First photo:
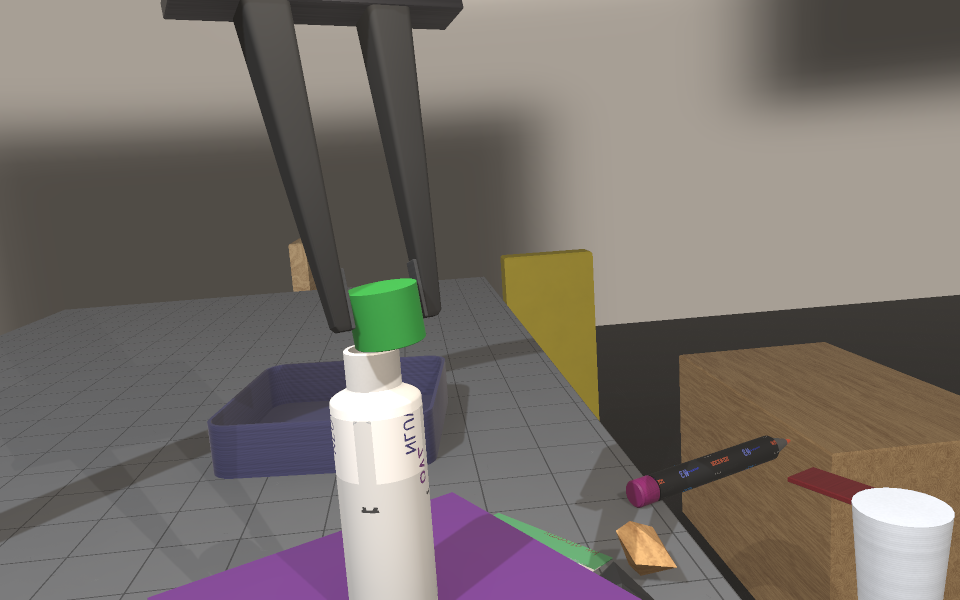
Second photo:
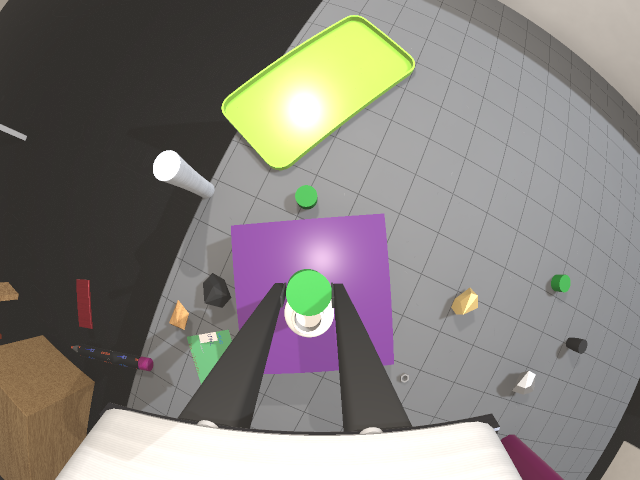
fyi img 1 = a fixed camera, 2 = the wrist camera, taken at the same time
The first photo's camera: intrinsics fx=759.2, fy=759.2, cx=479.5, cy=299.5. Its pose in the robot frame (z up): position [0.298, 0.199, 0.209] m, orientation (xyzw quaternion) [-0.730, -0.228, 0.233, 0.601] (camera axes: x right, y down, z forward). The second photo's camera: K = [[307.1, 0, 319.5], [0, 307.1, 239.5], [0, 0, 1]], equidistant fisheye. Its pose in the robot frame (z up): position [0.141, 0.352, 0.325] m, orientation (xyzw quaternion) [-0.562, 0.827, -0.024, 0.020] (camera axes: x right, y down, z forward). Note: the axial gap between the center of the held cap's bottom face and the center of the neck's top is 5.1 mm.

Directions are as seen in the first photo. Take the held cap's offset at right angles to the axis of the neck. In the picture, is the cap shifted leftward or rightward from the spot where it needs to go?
It's shifted rightward.

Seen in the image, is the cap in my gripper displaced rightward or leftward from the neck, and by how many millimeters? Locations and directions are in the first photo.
Rightward, 7 mm

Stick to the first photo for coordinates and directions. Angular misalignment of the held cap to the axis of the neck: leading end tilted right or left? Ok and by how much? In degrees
right, 5°

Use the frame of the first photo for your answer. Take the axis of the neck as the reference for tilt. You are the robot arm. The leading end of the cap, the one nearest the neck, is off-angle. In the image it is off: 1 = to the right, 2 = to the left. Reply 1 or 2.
1

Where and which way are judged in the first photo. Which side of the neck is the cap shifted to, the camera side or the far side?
The camera side, 16 mm.
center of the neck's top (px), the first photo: [370, 348]
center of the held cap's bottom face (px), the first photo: [390, 341]
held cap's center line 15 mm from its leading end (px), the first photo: [382, 296]
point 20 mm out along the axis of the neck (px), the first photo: [365, 289]
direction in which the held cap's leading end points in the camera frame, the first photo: [0.16, 0.97, 0.20]
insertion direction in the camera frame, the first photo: [0.07, 0.98, 0.17]
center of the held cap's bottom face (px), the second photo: [307, 289]
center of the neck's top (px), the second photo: [307, 318]
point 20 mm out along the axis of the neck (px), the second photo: [306, 326]
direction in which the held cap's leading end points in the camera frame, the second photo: [-0.09, 0.05, 0.99]
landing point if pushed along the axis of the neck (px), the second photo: [307, 288]
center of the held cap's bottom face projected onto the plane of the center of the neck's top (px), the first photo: [392, 357]

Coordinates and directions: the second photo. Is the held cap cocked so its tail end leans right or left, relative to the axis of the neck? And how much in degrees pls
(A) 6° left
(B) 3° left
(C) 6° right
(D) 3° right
C

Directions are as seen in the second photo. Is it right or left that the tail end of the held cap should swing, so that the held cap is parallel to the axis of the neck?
left

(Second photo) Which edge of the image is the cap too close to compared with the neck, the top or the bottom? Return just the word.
top

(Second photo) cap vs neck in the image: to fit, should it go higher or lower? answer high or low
low
